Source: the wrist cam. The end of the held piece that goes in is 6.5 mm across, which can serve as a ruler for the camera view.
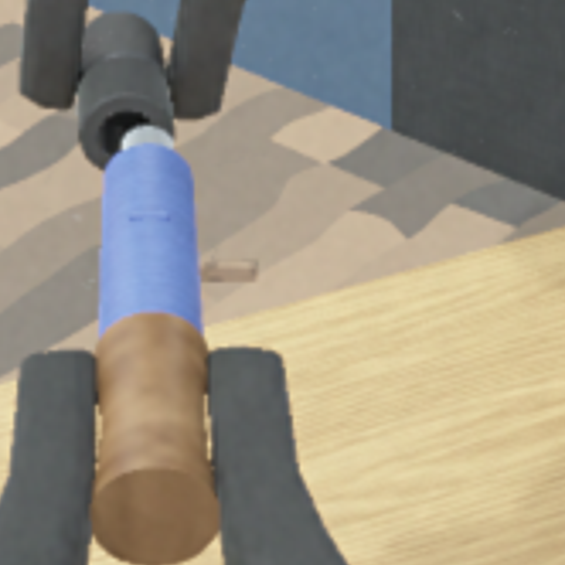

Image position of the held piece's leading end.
(147, 149)
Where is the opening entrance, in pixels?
(127, 136)
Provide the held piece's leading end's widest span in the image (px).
54
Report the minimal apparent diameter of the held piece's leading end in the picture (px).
48
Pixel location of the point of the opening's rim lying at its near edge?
(124, 112)
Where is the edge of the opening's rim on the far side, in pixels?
(129, 160)
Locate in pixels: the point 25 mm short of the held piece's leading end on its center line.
(149, 258)
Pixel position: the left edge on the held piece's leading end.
(120, 151)
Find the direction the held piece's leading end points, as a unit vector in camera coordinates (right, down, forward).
[-0.03, -0.57, 0.82]
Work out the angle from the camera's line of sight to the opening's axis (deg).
30
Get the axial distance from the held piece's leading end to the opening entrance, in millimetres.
1.5
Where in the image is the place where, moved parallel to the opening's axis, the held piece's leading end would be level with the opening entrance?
(146, 142)
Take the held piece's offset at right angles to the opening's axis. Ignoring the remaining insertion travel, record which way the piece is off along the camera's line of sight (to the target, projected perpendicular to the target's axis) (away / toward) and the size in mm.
Away, 1.1 mm
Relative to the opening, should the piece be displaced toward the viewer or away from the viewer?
Toward the viewer
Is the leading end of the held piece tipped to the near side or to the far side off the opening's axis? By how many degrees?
3° to the far side
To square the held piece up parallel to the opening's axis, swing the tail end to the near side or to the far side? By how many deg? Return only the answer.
3° to the far side
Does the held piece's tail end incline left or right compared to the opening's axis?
Left
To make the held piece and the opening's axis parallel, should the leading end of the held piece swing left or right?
Left
